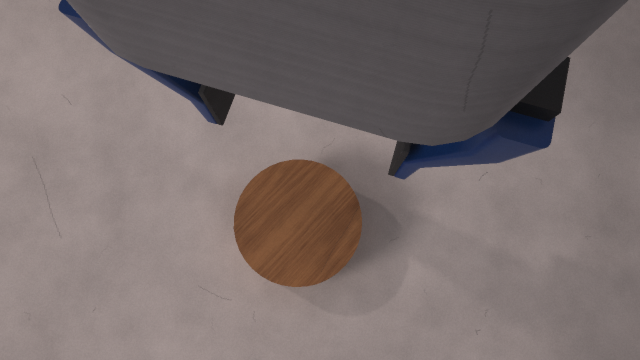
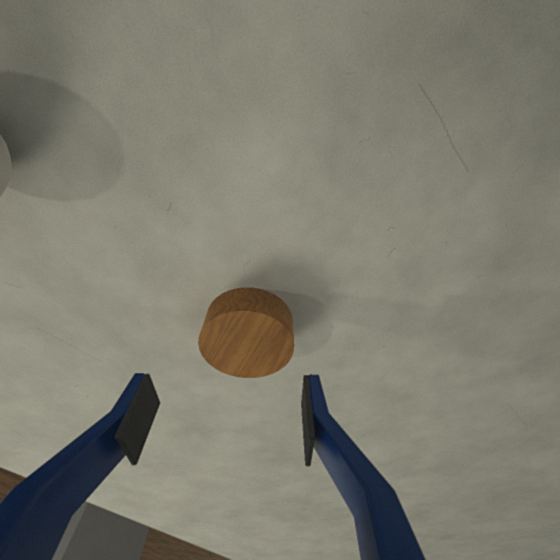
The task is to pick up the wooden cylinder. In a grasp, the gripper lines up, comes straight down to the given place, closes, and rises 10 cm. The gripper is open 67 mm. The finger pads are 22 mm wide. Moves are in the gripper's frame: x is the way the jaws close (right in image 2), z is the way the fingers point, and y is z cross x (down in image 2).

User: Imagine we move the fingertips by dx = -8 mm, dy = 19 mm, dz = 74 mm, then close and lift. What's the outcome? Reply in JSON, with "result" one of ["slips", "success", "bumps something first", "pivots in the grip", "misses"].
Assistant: {"result": "bumps something first"}

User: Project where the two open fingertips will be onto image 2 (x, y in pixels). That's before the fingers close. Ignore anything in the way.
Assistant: [189, 314] and [283, 315]

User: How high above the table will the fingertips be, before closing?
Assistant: 4 mm

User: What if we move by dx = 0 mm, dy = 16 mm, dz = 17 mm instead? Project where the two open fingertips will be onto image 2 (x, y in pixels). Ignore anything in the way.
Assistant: [174, 378] and [298, 379]
